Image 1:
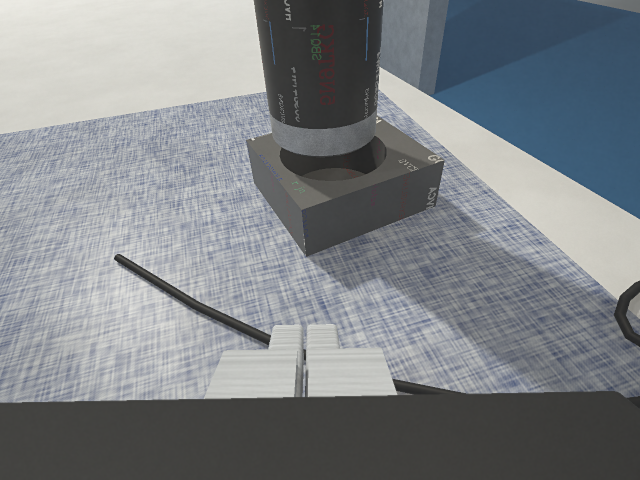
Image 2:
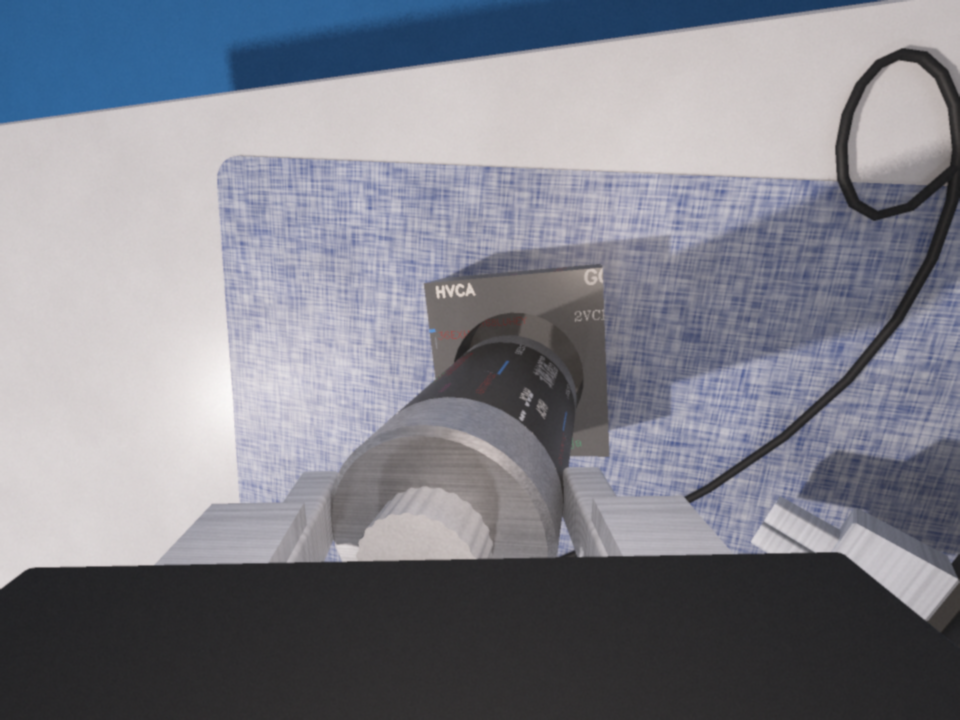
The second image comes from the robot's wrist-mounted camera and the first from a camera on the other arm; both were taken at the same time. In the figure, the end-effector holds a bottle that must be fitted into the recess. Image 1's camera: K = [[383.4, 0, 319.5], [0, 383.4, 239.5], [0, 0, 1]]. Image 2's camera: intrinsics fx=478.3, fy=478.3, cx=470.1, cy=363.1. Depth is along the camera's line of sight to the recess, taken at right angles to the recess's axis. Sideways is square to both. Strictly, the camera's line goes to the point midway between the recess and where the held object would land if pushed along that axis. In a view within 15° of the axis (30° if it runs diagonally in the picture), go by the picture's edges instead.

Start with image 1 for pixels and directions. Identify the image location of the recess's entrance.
(332, 150)
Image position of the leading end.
(324, 132)
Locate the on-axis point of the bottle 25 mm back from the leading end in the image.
(322, 90)
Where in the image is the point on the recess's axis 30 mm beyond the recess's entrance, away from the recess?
(331, 103)
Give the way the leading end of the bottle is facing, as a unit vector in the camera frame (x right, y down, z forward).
[0.04, 0.74, 0.68]
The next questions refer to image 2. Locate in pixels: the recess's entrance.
(516, 378)
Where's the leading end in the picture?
(511, 397)
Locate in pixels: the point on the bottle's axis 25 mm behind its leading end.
(501, 415)
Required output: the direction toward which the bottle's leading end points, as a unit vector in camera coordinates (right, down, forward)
[0.25, -0.25, 0.94]
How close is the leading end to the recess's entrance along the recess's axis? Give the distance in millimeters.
14 mm
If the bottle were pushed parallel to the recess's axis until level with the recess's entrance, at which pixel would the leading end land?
(516, 388)
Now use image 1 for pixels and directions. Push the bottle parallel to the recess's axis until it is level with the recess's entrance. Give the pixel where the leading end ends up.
(324, 153)
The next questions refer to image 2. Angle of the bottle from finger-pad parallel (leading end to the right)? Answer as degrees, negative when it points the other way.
16
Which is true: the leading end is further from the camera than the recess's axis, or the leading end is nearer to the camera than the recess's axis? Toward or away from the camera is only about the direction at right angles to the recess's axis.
further
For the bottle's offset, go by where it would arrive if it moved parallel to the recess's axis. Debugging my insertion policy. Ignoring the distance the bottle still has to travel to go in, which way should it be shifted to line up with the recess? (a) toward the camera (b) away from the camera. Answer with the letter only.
a
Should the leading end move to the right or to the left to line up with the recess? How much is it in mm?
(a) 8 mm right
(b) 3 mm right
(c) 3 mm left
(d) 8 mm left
c
